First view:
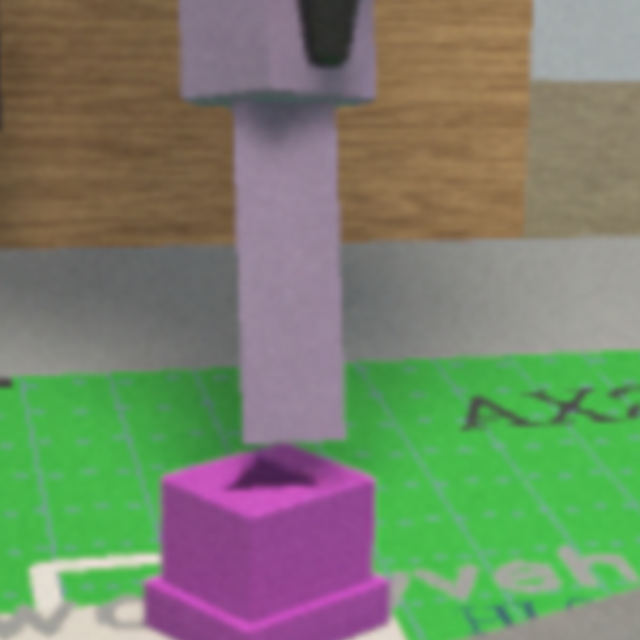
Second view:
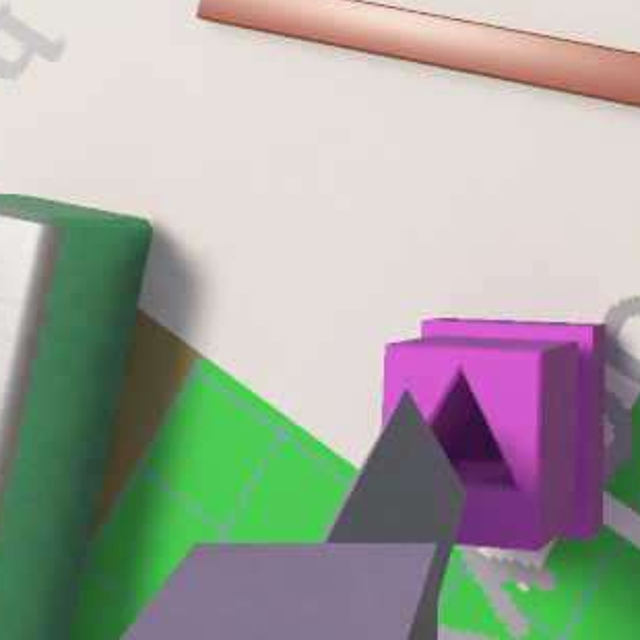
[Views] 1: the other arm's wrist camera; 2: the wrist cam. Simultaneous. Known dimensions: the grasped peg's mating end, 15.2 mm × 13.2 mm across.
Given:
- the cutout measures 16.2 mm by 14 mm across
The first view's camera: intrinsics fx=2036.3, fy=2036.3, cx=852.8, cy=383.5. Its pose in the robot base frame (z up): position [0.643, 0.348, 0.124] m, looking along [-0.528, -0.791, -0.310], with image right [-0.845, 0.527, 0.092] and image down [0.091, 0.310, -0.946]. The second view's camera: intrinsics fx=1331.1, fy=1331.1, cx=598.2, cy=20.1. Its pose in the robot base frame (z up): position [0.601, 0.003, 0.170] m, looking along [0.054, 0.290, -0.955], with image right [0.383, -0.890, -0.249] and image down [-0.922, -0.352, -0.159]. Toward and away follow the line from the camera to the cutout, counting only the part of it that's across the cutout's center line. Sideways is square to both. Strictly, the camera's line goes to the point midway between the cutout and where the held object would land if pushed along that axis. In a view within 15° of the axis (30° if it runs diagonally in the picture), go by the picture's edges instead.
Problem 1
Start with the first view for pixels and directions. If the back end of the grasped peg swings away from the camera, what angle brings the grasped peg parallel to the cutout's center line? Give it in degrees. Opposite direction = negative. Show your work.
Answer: If it were straight, the grasped peg would be seen about 70° from end-on
It's seen about 87° from end-on
Its back end leans 87 - 70 = 17° away from the camera, so its tip points toward the camera
Answer: -17
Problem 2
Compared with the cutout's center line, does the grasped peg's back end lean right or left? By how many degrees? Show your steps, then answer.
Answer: Tip at [290, 440]
50 mm back along its center line: [280, 118]
If it were straight, that would be at [292, 123]
The difference has a component of 11.5 px left
At about 6.85 px/mm, that's 11.5 / 6.85 = 1.7 mm
Its back end leans asin(1.7 / 50) = 2° that way, so its tip points right
Answer: Left, 2°
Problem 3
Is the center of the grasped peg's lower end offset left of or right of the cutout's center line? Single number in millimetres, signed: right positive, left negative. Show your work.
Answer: Tip at [290, 440], cutout at [268, 476]
Gap along the axis ≈ 7.0 mm
Pushed straight in, it lands at [289, 482]
Its miss has a component of 20.9 px right
Scale that way ≈ 6.6 px/mm
Offset = 20.9 / 6.6 = 3.2 mm
Answer: 3.2
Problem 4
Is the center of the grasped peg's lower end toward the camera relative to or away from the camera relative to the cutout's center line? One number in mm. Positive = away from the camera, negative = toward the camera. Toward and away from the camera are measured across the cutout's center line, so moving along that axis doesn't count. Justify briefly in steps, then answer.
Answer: The first view: tip at [290, 440], cutout at [268, 476]
The second view: tip at [406, 457], cutout at [457, 445]
Let g be the gap along the axis, d the offset away from the first view's camera, and s the offset to the right in the first view
s ≈ 3.2 mm
In the first view it looks 5.6 mm out along the axis: 0.93 g + 0.36 d = 5.6
In the second view it looks -1.0 mm across the axis (down is positive): 0.89 d + 0.45 s = -1.0
Solving: g = 7.1 mm, d = -2.7 mm
Answer: -2.7
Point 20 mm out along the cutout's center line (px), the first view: [269, 355]
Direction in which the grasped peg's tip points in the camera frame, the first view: [0.02, 1.00, 0.04]
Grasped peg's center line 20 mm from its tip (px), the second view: [380, 517]
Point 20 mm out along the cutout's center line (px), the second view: [396, 471]
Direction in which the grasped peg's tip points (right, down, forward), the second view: [0.00, 0.00, 1.00]
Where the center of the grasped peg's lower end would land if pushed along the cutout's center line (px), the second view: [427, 449]
